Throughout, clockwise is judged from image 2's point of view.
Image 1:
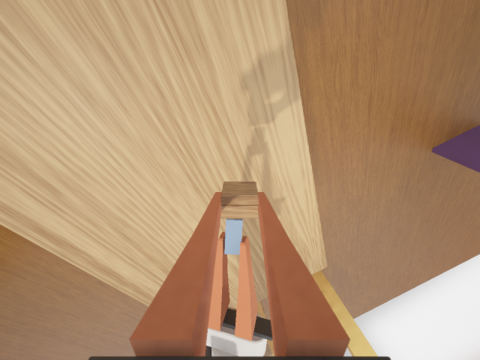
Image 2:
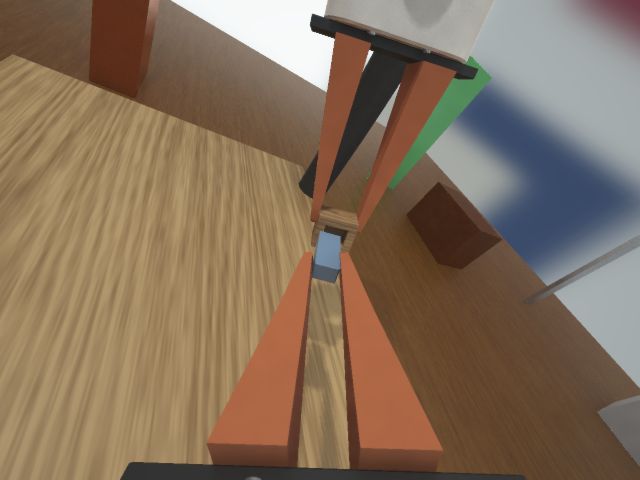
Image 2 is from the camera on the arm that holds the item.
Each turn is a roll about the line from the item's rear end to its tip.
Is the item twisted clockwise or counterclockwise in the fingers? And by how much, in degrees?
clockwise, 14.8 deg
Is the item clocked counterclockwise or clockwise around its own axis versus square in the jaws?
clockwise
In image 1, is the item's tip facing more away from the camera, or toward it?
toward
